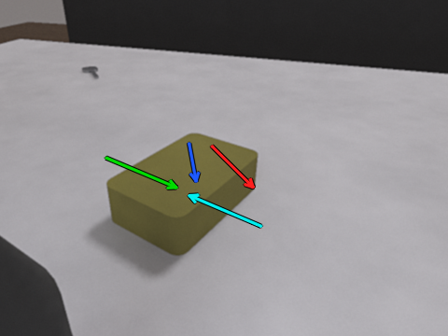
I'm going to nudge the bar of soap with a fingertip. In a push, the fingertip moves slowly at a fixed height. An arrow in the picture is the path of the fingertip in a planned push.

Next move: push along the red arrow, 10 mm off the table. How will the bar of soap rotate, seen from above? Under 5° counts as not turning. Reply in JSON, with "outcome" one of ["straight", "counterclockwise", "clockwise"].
{"outcome": "clockwise"}
